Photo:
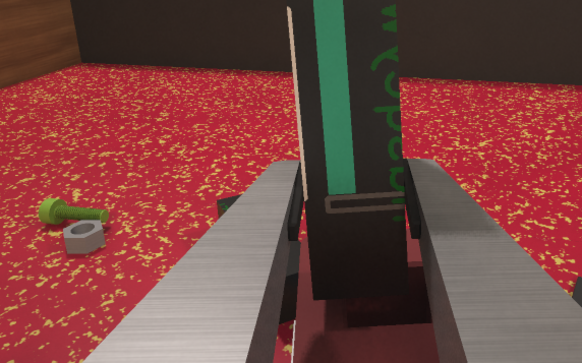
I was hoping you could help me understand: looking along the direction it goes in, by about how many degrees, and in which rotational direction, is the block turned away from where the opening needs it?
3.0° clockwise
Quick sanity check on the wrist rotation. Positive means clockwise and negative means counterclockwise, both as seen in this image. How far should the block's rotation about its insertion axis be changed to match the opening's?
-3.0°
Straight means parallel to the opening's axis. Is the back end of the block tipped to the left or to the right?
left
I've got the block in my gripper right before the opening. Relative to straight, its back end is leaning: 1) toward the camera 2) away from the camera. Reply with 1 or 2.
2
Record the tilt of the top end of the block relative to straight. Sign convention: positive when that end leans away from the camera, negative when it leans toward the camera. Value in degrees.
6.5°
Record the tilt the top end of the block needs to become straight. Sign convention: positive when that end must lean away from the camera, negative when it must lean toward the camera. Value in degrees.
-6.5°
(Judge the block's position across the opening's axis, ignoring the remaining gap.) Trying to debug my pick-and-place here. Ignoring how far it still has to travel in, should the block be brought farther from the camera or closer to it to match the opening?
Farther
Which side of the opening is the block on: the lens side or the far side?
the lens side
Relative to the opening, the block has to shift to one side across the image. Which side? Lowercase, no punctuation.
right
